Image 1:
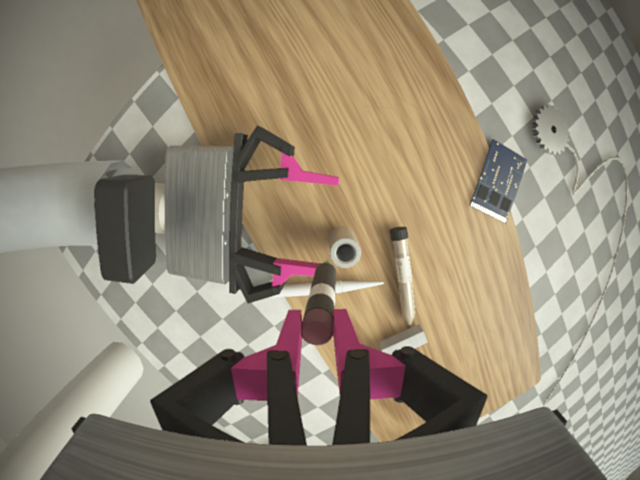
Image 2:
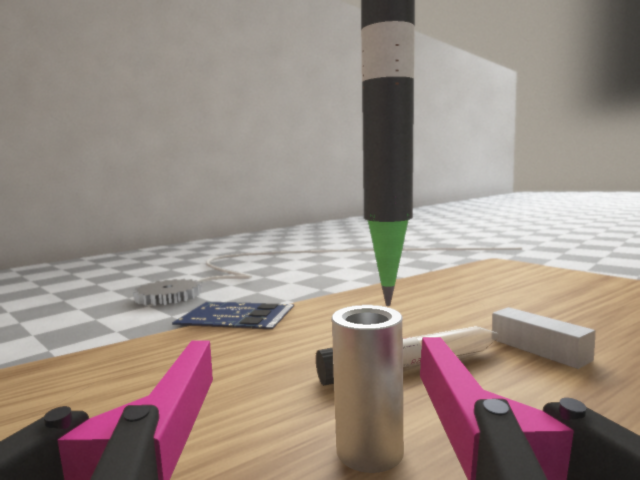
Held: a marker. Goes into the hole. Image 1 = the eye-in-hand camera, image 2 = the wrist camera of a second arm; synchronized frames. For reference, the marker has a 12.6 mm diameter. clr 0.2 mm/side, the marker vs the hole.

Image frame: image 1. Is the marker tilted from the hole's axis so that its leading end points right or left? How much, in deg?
3° right

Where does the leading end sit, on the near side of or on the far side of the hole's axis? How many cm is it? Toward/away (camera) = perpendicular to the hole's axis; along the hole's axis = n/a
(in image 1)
0.1 cm to the far side

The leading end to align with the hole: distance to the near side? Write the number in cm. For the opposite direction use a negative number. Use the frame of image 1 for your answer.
0.1

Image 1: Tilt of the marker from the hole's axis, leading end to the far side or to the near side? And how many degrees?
0°

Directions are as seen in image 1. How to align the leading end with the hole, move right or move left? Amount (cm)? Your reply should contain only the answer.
1.3 cm right

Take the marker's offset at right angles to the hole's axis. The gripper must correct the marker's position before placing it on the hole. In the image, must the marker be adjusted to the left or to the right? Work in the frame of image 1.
To the right
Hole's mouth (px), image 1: (345, 253)
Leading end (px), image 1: (327, 260)
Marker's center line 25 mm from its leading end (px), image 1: (325, 273)
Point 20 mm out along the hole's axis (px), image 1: (347, 262)
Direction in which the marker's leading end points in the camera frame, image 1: [0.07, -0.23, 0.97]
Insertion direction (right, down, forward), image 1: [0.02, -0.23, 0.97]
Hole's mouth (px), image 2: (366, 315)
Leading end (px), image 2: (388, 305)
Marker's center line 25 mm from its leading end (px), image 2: (387, 214)
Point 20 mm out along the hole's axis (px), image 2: (365, 250)
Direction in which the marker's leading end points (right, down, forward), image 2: [0.03, 0.98, 0.20]
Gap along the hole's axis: 0.7 cm
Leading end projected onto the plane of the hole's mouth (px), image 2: (388, 329)
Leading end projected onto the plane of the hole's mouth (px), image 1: (327, 257)
